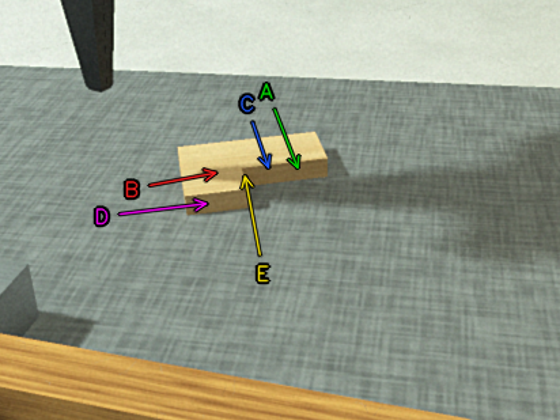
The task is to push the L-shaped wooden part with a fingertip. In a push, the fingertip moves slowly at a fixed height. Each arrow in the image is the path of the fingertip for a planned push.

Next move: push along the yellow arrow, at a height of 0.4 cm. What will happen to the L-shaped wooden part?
It slides along with almost no turn.
